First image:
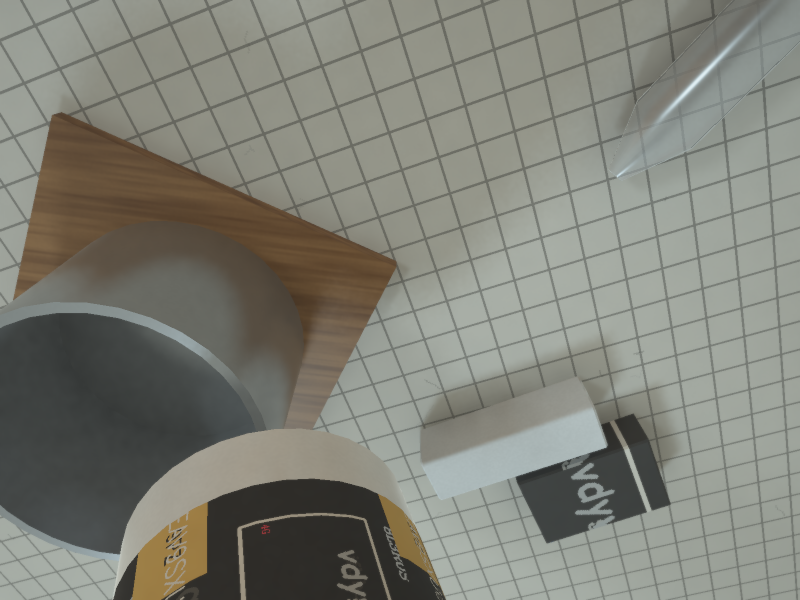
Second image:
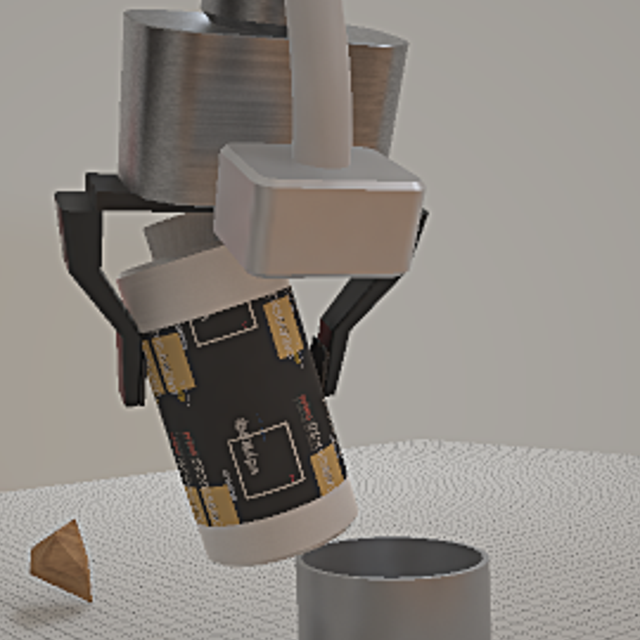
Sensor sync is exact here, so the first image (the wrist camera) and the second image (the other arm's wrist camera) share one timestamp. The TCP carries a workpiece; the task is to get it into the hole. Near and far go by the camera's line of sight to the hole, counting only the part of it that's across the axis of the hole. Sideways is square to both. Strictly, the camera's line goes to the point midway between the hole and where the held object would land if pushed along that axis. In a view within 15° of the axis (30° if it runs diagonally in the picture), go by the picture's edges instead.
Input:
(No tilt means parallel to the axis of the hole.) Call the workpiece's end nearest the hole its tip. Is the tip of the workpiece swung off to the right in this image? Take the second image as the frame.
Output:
Yes.
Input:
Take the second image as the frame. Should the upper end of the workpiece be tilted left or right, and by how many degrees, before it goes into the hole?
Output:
Right, 14.7 degrees
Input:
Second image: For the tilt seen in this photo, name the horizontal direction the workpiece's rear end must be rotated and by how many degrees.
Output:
Right, 14.7°
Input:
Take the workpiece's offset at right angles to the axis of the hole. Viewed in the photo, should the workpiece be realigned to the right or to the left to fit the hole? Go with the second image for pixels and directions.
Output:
Right
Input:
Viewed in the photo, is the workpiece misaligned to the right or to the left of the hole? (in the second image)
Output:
Left
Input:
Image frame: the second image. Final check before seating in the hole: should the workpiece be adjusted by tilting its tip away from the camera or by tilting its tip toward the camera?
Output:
It should be adjusted by tilting its tip 6.9° toward the camera.
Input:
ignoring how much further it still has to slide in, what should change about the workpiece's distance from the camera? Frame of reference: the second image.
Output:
make it closer
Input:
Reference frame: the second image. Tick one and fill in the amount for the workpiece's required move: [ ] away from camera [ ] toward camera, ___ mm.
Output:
Toward camera, 2.2 mm
